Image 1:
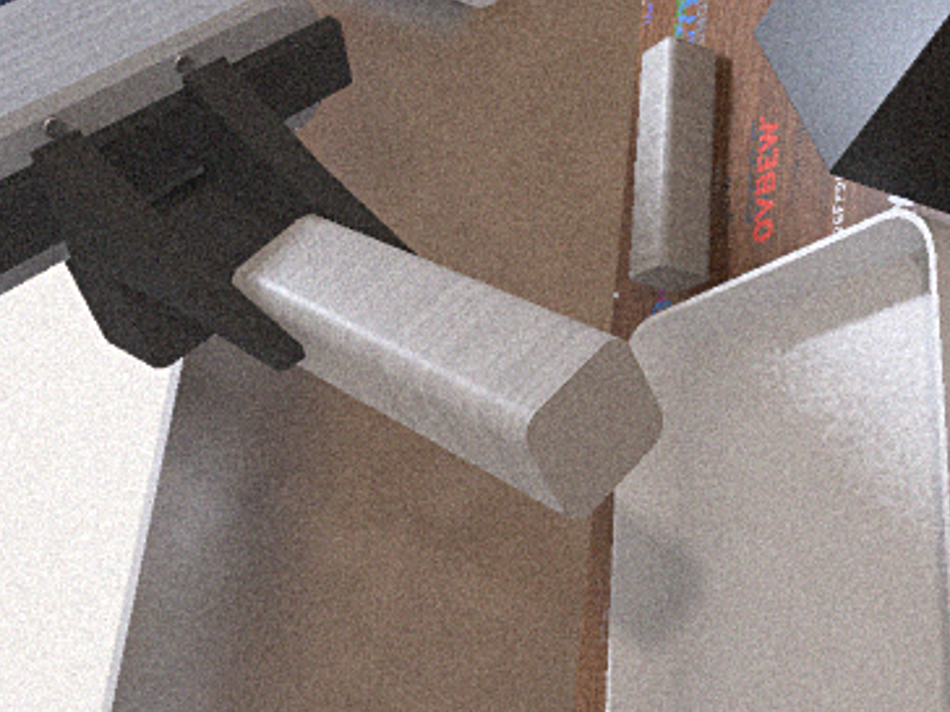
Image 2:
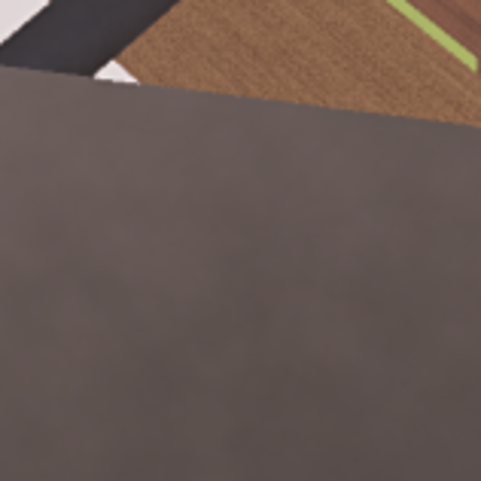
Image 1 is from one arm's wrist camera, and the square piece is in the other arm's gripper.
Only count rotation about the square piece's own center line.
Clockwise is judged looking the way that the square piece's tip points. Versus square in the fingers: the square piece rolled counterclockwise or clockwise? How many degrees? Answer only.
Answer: 9° clockwise

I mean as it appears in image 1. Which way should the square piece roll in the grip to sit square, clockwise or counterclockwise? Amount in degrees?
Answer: 9° clockwise
